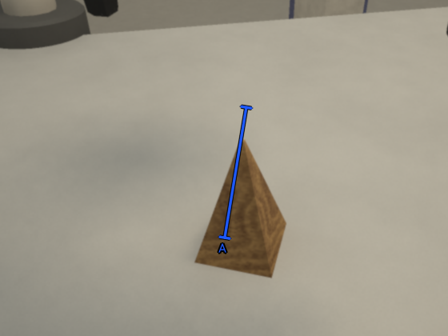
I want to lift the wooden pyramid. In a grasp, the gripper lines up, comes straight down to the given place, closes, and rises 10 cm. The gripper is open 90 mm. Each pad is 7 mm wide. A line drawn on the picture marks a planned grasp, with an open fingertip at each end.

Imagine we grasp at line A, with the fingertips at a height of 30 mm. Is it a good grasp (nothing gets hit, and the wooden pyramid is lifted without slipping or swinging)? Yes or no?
Yes
